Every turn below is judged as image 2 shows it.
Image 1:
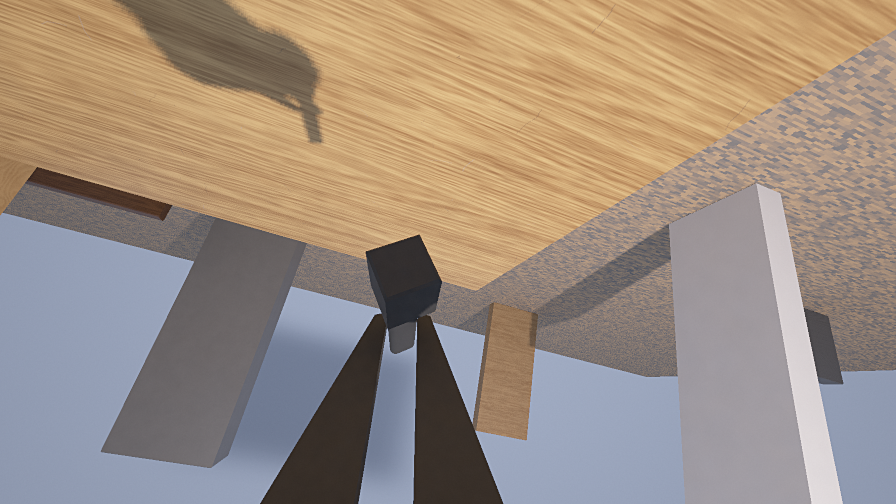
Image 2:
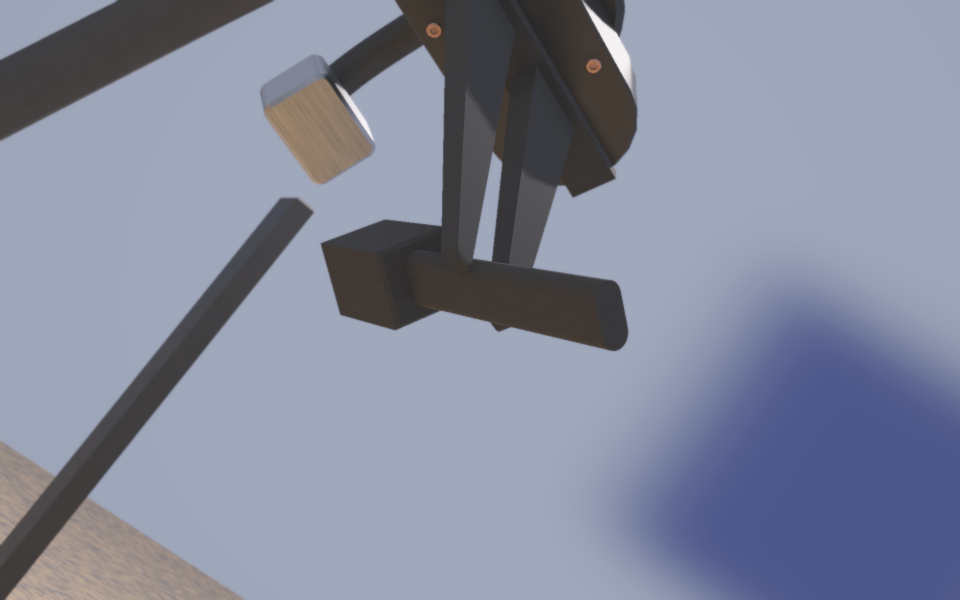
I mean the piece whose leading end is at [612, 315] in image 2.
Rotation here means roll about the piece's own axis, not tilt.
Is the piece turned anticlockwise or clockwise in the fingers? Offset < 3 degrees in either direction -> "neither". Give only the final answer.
Clockwise
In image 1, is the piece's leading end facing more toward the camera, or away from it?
Away
